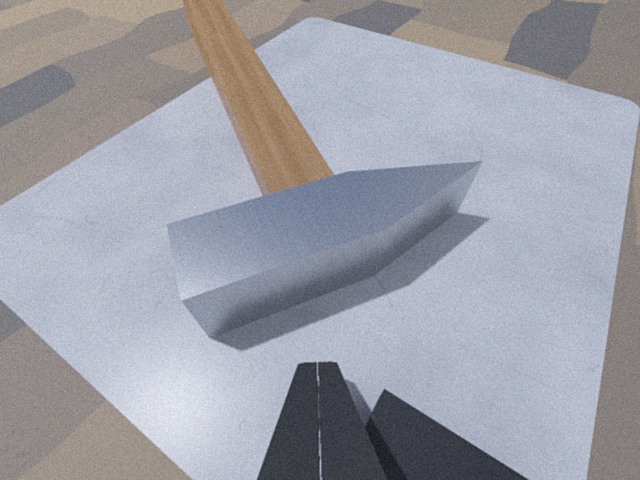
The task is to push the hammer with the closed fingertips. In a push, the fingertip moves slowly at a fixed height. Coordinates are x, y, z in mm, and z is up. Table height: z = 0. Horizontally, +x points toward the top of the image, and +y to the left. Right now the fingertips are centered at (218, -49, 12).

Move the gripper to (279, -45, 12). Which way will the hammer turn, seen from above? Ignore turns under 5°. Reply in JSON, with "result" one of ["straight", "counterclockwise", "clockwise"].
{"result": "straight"}
